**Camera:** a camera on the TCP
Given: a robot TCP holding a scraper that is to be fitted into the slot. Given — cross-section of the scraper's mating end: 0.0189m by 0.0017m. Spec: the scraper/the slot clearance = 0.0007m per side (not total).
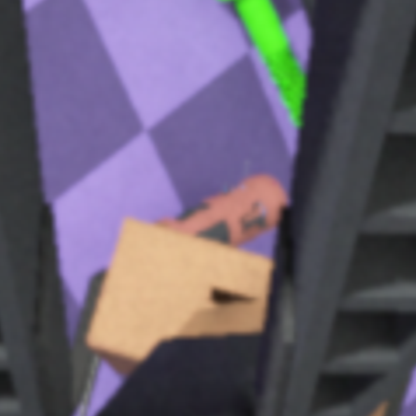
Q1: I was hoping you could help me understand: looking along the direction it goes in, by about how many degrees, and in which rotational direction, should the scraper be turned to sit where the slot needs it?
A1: 21° clockwise

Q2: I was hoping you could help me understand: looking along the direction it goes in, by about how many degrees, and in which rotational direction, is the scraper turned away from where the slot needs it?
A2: 21° counterclockwise

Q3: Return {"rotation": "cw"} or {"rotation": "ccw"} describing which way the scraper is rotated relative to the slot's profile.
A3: {"rotation": "ccw"}

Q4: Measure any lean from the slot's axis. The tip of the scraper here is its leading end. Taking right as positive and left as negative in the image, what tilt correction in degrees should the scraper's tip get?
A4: -7°

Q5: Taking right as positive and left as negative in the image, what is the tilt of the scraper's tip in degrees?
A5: 7°

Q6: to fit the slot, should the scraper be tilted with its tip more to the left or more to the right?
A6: left

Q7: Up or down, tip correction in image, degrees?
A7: Down 17°

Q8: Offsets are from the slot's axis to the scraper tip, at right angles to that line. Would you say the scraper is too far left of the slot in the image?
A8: Yes
